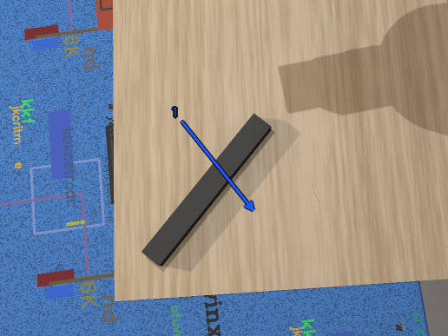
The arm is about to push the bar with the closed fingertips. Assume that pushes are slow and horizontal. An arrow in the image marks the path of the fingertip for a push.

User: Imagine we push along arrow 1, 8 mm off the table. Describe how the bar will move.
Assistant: It slides, and turns clockwise by about 45° (seen from above).
